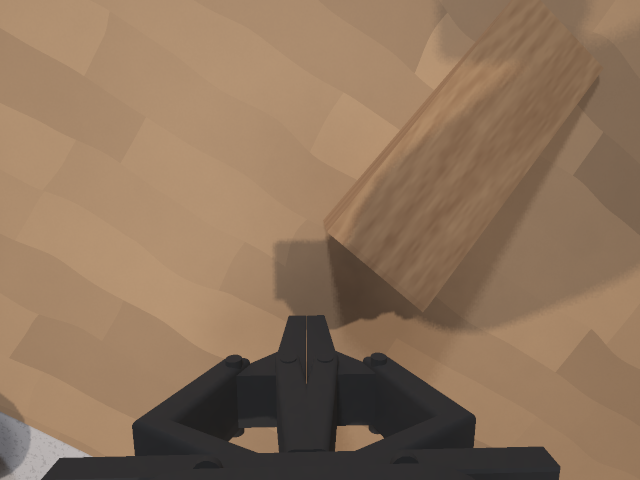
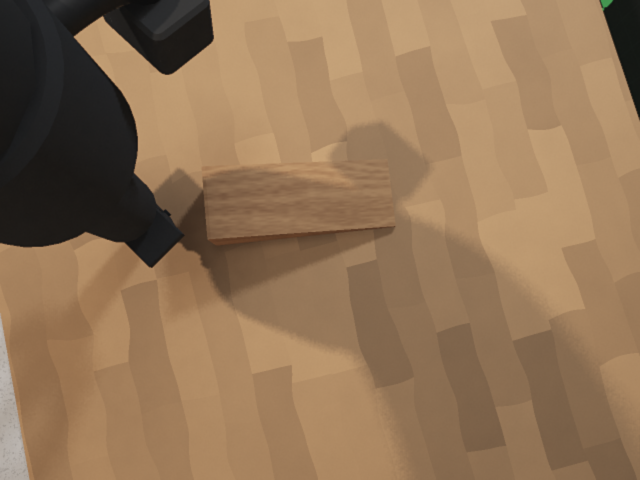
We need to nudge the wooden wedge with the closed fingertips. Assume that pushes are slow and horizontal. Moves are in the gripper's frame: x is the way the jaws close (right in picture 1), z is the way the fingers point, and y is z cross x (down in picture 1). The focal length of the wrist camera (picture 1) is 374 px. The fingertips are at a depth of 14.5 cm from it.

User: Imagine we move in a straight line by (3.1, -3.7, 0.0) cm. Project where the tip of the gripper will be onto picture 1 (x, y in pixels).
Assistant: (388, 239)

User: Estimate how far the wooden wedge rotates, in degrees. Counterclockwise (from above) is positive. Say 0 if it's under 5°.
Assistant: 0

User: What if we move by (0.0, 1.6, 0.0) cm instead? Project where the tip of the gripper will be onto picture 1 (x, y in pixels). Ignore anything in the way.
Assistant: (306, 371)
